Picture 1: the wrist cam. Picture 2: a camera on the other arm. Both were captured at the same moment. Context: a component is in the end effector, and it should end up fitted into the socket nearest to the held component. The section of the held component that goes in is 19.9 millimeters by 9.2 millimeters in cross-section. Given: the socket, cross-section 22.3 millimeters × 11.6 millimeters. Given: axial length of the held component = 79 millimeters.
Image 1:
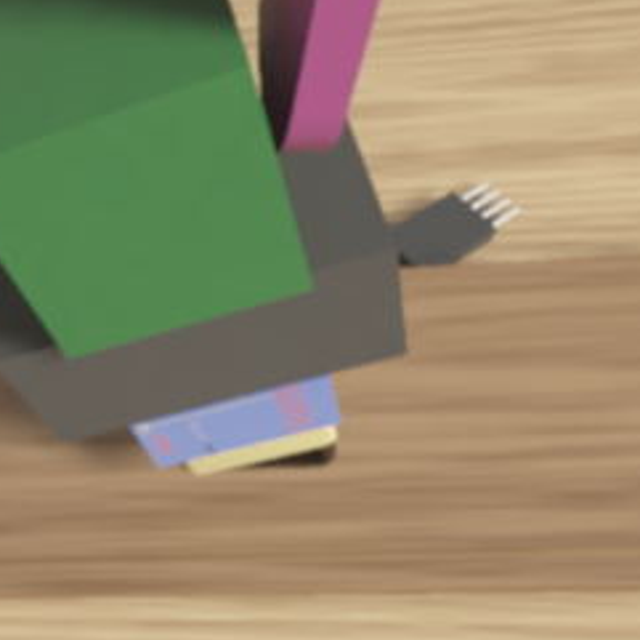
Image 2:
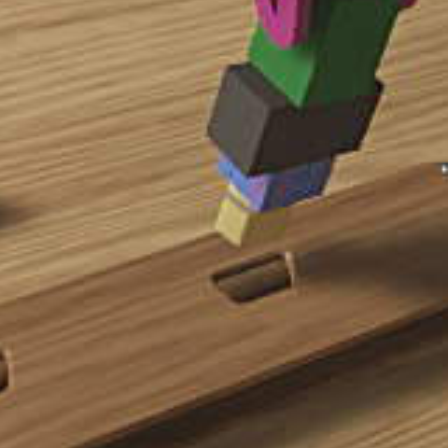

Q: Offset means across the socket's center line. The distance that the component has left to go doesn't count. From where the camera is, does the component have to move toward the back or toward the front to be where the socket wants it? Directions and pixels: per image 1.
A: back
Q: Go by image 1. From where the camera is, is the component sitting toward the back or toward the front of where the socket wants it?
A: front
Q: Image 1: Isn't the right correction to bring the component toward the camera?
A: No
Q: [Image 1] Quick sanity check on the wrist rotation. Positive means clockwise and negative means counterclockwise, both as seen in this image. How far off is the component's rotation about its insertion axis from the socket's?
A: -7°
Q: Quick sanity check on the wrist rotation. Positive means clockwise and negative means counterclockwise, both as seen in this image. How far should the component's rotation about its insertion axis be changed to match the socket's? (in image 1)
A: 7°
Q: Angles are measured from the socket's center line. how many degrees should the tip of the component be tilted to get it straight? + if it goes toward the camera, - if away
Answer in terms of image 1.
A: +5°
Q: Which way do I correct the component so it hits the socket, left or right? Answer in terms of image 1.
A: left
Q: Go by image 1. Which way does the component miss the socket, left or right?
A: right
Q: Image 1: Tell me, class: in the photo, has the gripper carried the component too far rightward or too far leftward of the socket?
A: It has carried it too far rightward.
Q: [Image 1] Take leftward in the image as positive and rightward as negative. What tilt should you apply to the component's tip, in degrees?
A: 12°
